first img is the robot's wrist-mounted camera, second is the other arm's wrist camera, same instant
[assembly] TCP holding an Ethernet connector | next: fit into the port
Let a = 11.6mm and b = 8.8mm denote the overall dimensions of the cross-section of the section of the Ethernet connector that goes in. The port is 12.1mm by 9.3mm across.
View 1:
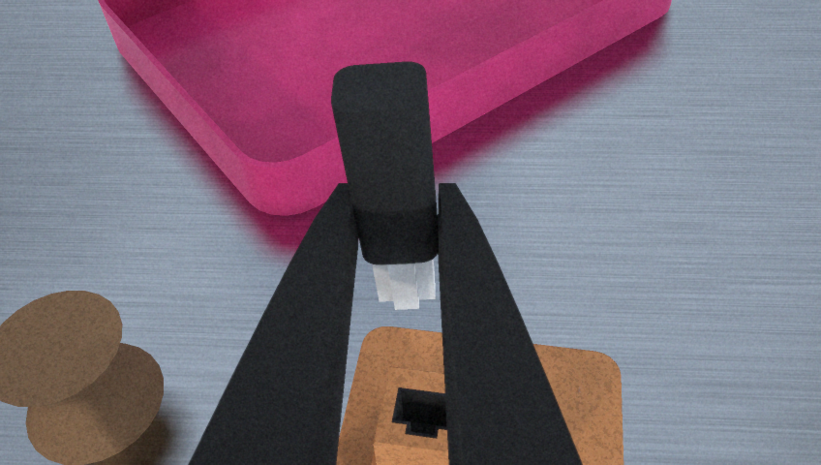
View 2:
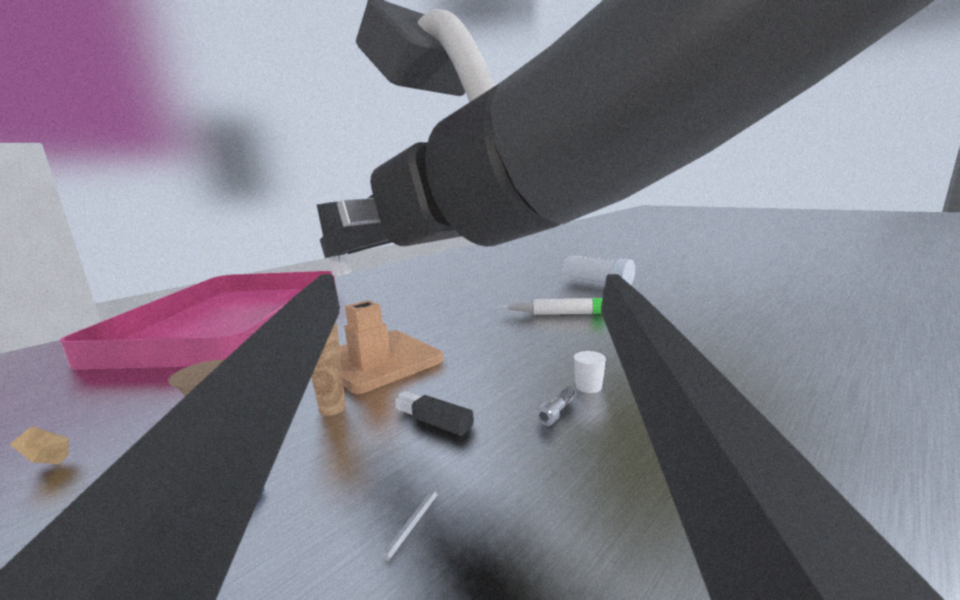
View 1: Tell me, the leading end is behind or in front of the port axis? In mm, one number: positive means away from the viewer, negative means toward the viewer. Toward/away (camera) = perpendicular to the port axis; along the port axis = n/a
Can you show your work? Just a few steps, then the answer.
View 1: leading end at (407, 288), port at (425, 408)
View 2: leading end at (342, 273), port at (362, 305)
Let g be the gap along the axis, d the offset away from view 1's camera, and s the offset to the right in view 1
s ≈ -2.5 mm
In view 1 it looks 24.5 mm out along the axis: 0.45 g + 0.89 d + 0.02 s = 24.5
In view 2 it looks 25.2 mm out along the axis: 0.96 g + 0.23 d + 0.16 s = 25.2
Solving: g = 22.8 mm, d = 16.0 mm
Final answer: 16.0

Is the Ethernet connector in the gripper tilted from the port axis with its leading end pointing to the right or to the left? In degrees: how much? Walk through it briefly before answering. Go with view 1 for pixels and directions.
Leading end at (407, 288)
50 mm back along its center line: (380, 95)
If it were straight, that would be at (395, 97)
The difference has a component of 14.9 px to the left
At about 6.4 px/mm, that's 14.9 / 6.4 = 2.3 mm
Its upper end leans asin(2.3 / 50) = 3° that way, so its leading end points to the right
Final answer: Right, 3°

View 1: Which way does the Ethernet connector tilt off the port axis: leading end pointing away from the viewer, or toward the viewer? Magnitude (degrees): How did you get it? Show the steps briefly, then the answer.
If it were straight, the Ethernet connector would be seen about 36° from end-on
It's seen about 37° from end-on
Its upper end leans 37 - 36 = 1° away from the viewer, so its leading end points toward the viewer
Final answer: Toward, 1°

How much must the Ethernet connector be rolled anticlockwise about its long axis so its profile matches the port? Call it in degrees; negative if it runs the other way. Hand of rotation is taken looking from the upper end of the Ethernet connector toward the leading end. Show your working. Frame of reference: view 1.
Across its leading end, its midline runs from (379, 289) to (435, 287)
Matched to the port, that would run from (380, 286) to (434, 290)
So it's rolled about 9° anticlockwise
Final answer: -9

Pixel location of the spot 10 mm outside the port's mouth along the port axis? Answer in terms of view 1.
(424, 386)

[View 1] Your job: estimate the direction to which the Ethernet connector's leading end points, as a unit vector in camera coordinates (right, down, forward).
[0.08, 0.66, 0.75]

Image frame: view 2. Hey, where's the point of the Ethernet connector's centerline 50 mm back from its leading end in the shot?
(328, 205)

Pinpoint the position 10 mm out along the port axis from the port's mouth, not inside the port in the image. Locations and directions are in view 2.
(360, 292)

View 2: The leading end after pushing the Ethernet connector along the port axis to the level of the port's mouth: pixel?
(346, 302)

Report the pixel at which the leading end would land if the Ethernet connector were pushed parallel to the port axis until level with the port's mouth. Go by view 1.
(411, 346)
